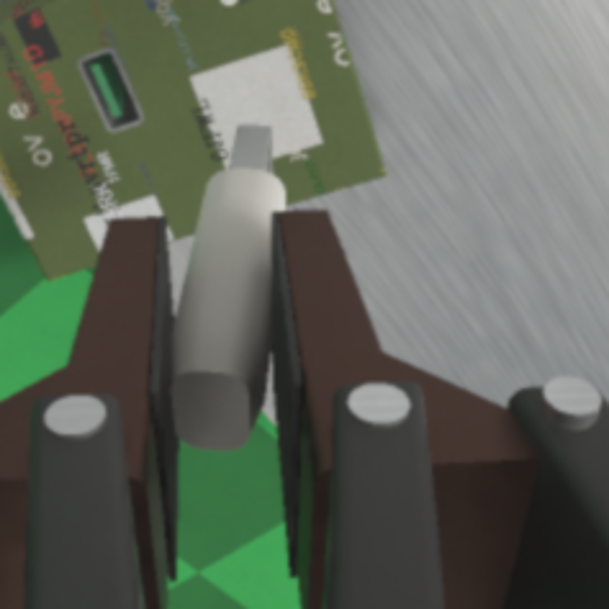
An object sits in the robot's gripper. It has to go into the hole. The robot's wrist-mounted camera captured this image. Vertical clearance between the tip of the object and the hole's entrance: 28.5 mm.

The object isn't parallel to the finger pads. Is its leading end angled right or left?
right

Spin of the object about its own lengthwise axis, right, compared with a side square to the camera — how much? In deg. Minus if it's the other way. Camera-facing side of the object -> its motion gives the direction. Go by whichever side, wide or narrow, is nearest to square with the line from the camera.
-10

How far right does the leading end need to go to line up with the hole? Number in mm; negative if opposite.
-21.1

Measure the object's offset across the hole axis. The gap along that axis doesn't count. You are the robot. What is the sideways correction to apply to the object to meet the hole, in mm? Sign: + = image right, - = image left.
-21.1 mm

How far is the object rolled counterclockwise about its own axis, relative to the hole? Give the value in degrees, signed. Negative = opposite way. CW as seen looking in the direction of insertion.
-17

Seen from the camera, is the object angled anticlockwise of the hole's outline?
No

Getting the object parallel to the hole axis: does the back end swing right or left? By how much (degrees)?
right, 8°

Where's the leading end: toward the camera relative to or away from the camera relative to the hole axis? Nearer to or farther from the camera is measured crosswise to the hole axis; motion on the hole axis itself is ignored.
toward

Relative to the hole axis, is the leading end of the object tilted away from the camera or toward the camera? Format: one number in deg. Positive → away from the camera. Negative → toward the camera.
-7
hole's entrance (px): (111, 90)
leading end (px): (256, 163)
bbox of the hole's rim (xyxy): [80, 50, 141, 129]
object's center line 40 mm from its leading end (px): (218, 370)
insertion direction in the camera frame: [0.03, -0.64, 0.77]
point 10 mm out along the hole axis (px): (106, 115)
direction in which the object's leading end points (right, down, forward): [0.18, -0.72, 0.68]
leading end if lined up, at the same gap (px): (96, 169)
